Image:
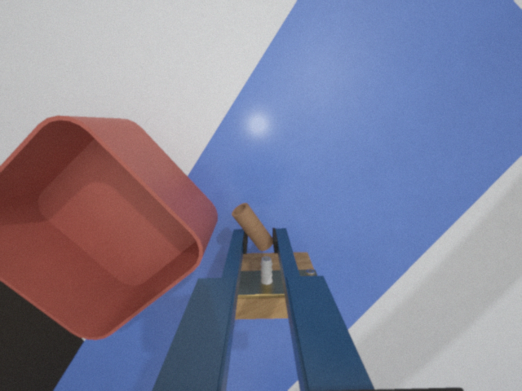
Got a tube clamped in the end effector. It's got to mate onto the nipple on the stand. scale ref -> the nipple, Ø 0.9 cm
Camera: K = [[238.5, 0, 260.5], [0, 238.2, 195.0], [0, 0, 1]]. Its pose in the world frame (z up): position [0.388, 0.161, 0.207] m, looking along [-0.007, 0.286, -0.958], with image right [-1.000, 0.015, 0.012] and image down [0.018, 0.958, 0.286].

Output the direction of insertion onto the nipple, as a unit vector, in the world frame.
[0.00, 1.00, 0.00]
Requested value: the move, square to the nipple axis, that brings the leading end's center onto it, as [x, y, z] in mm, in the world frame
[0.0, 0.0, 2.5]
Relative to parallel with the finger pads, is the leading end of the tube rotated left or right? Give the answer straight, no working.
right
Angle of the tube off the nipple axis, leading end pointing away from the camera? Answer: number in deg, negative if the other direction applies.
13
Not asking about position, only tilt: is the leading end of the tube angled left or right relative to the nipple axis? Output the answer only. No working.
right
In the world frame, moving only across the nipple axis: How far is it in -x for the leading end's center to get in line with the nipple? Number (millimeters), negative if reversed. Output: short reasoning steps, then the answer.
Move right ≈ 0.1 mm, along [-1.00, 0.00, 0.03]
Move away from the camera ≈ -2.5 mm, along [-0.03, 0.00, -1.00]
x: 0.1 × -1.0 + -2.5 × -0.03 = 0.0 mm
Final answer: 0.0
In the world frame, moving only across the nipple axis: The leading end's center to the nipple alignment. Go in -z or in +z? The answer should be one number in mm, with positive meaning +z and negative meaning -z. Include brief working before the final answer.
Move right ≈ 0.1 mm, along [-1.00, 0.00, 0.03]
Move away from the camera ≈ -2.5 mm, along [-0.03, 0.00, -1.00]
z: 0.1 × 0.03 + -2.5 × -1.0 = 2.5 mm
Final answer: 2.5
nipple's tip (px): (266, 258)
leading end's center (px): (266, 244)
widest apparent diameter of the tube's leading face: 18 px
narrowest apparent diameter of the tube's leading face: 10 px
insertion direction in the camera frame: [0.02, 0.96, 0.29]
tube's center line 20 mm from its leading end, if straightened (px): (265, 219)
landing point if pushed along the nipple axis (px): (266, 257)
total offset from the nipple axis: 2.5 mm
